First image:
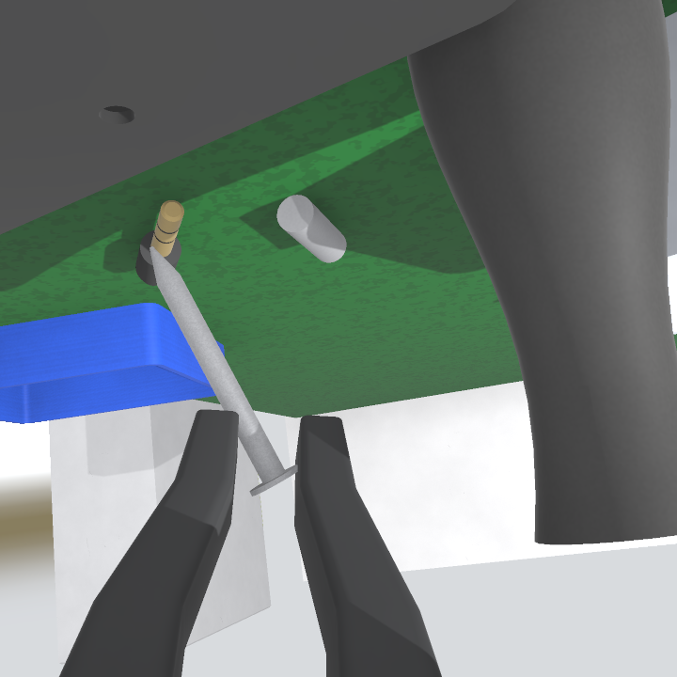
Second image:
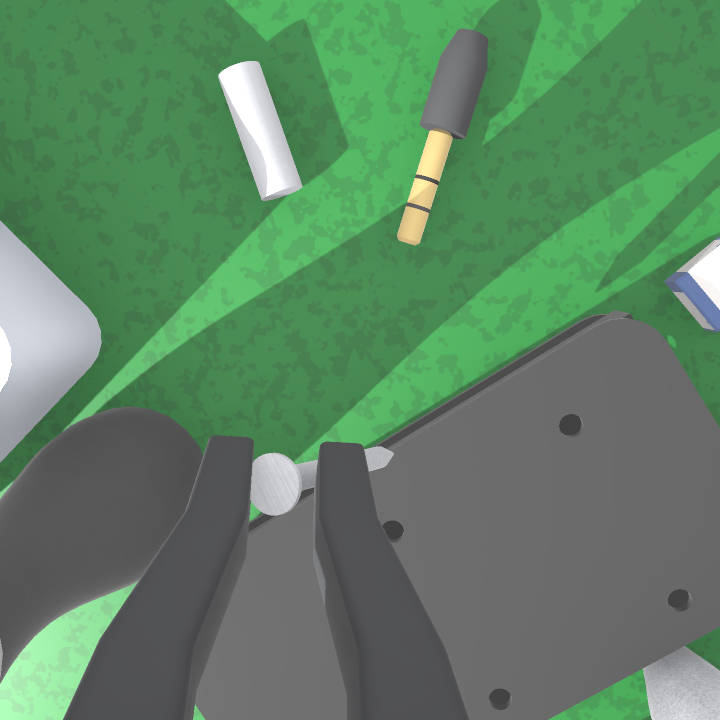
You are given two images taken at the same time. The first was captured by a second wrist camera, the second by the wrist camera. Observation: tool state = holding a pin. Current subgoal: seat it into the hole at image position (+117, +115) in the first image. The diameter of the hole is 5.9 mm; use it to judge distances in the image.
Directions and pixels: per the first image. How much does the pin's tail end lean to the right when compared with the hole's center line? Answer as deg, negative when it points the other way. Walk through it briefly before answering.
Tip at (151, 247)
50 mm back along its center line: (271, 472)
If it were straight, that would be at (170, 506)
The difference has a component of 104.4 px to the right
At about 5.41 px/mm, that's 104.4 / 5.41 = 19.3 mm
Its tail end leans asin(19.3 / 50) = 23° that way, so its tip points to the left
Final answer: 23

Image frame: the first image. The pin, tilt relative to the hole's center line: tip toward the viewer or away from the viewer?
Toward

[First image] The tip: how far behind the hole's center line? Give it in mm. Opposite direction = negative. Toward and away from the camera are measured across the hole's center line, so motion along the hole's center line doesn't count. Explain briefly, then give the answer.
The first image: tip at (151, 247), hole at (117, 115)
The second image: tip at (392, 453), hole at (392, 531)
Let g be the gap along the axis, d the offset away from the first image's camera, and s the offset to the right in the first image
s ≈ 4.3 mm
In the first image it looks 24.8 mm out along the axis: 0.87 g + 0.5 d - 0.01 s = 24.8
In the second image it looks -17.6 mm out along the axis: 0.33 g - 0.94 d - 0.1 s = -17.6
Solving: g = 15.0 mm, d = 23.5 mm
Final answer: 23.5

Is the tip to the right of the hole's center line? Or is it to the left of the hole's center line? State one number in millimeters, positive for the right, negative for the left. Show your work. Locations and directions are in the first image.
Tip at (151, 247), hole at (117, 115)
Gap along the axis ≈ 15.1 mm
Pushed straight in, it lands at (145, 176)
Its miss has a component of 24.0 px to the right
Scale that way ≈ 5.6 px/mm
Offset = 24.0 / 5.6 = 4.3 mm
Final answer: 4.3

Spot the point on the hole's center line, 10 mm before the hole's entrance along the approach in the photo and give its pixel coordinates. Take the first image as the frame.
(121, 169)

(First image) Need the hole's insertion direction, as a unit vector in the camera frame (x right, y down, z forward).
[-0.13, -0.97, 0.22]

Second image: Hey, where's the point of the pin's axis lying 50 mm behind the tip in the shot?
(278, 482)

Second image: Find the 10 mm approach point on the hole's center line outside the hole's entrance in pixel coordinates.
(391, 545)

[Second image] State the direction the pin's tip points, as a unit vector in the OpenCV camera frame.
[0.44, 0.01, 0.90]

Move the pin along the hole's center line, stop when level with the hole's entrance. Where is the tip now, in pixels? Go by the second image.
(394, 439)
